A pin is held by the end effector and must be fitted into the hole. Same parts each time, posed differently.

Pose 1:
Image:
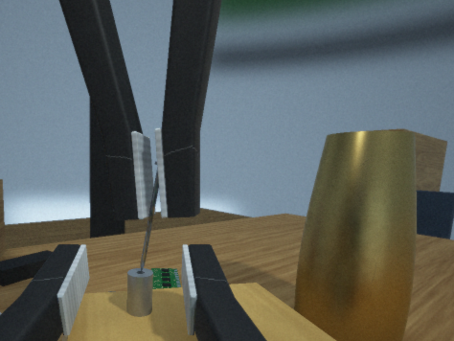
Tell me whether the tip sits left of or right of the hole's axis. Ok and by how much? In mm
0 mm
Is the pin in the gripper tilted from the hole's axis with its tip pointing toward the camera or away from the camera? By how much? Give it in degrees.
away, 6°

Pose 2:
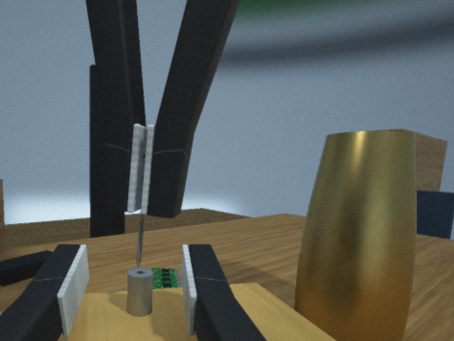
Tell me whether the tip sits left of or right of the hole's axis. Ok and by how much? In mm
left, 1 mm
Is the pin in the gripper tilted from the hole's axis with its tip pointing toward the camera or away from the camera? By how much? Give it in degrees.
away, 1°

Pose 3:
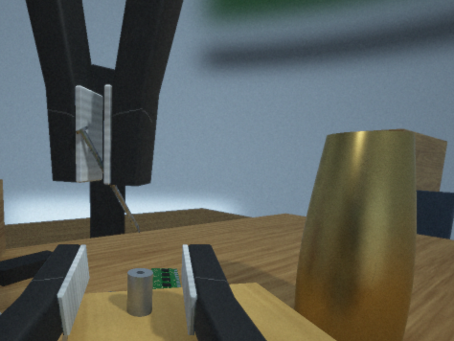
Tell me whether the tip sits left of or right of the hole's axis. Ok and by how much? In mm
left, 1 mm
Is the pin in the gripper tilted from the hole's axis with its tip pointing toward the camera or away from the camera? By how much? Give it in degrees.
away, 18°

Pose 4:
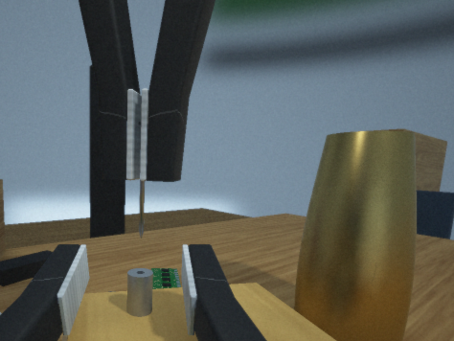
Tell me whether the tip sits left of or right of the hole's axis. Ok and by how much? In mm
0 mm
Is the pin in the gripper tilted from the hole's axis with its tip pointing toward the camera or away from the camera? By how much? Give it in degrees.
0°

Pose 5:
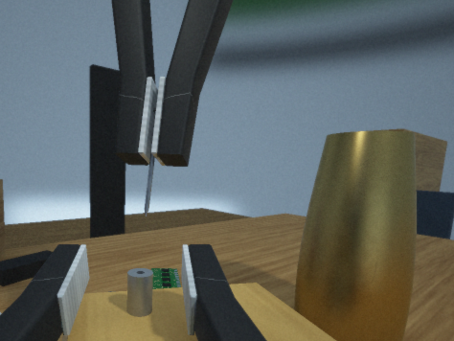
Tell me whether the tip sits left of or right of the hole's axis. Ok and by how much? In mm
right, 2 mm
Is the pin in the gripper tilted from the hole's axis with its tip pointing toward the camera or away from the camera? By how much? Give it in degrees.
toward, 16°

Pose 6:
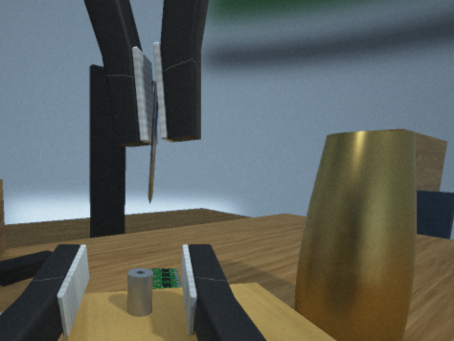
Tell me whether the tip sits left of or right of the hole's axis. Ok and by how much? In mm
right, 3 mm
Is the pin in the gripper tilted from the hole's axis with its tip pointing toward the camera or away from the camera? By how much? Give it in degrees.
away, 1°

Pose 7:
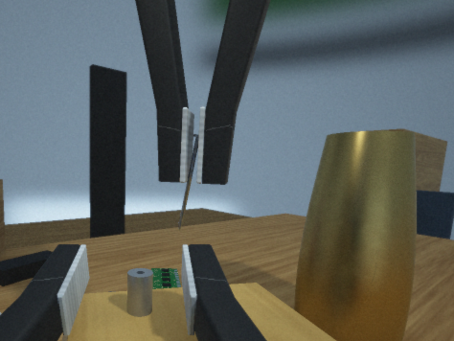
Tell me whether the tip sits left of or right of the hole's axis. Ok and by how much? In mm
right, 15 mm
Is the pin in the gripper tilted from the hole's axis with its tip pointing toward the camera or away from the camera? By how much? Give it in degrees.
away, 3°

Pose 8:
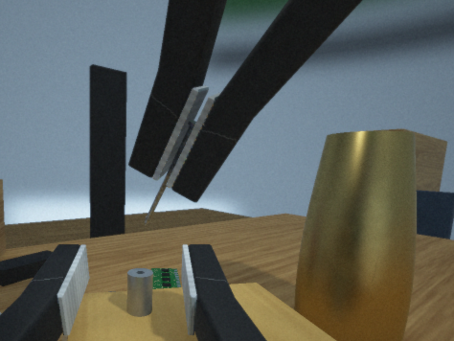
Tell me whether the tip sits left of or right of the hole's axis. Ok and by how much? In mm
right, 1 mm
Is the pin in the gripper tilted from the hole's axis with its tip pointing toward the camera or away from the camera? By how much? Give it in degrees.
away, 25°
